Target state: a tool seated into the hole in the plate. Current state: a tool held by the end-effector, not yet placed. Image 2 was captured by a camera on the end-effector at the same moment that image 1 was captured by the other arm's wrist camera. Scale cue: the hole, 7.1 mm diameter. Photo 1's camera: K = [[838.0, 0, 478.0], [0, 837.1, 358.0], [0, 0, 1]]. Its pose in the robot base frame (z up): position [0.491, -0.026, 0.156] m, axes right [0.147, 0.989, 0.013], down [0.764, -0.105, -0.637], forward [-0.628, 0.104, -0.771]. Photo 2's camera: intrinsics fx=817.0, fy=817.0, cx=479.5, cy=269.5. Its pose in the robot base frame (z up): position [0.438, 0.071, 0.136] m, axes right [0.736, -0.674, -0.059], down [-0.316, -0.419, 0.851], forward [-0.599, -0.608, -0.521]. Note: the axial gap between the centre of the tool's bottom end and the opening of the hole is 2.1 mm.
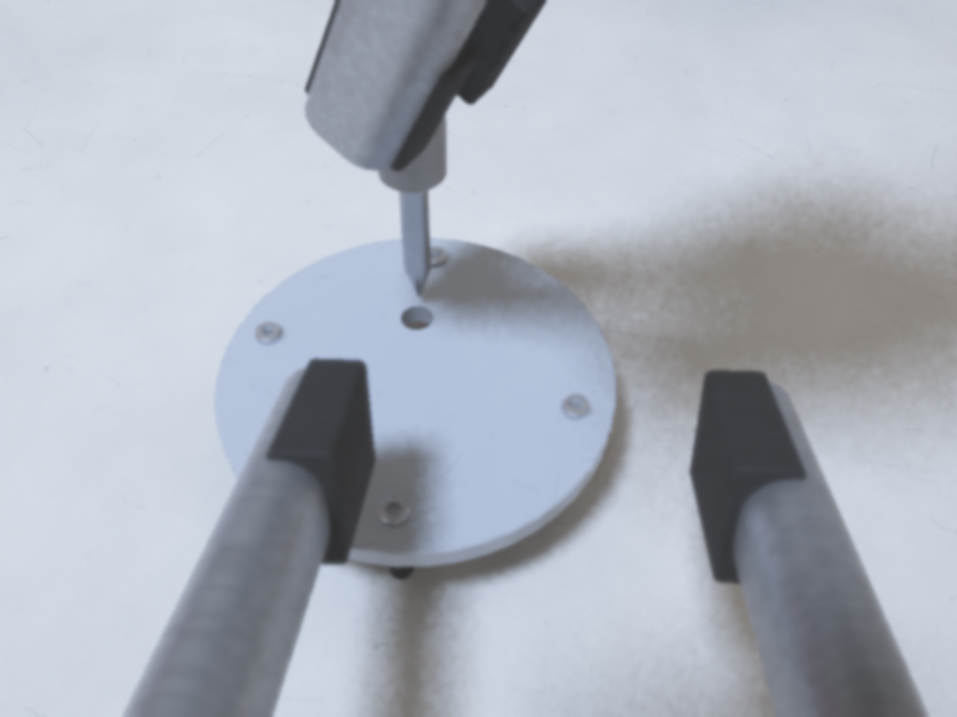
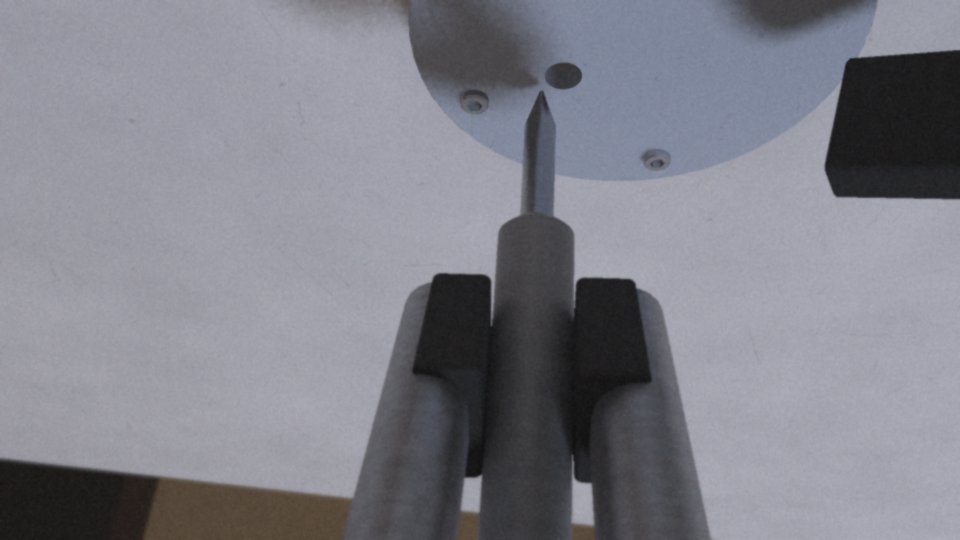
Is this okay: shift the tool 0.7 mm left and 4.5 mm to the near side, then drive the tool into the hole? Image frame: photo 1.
Yes. It's already straight, so go ahead.
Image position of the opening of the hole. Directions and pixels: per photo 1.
x=417, y=317
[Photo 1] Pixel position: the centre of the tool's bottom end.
x=419, y=295
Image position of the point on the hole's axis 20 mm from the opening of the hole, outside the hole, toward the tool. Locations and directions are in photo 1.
x=412, y=249
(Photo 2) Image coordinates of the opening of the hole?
x=563, y=76
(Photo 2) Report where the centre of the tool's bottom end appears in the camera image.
x=541, y=92
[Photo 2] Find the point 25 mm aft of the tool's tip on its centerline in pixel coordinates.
x=537, y=197
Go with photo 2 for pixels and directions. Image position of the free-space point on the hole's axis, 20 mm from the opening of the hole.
x=562, y=158
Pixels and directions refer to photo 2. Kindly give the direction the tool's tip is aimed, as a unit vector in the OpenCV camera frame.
[0.07, -0.85, 0.52]
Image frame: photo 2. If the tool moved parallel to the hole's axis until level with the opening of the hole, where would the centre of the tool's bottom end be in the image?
x=541, y=84
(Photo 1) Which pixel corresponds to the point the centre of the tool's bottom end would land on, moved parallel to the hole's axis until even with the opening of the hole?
x=419, y=302
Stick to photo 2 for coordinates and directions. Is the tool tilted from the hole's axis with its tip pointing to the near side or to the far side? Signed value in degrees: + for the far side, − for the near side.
0
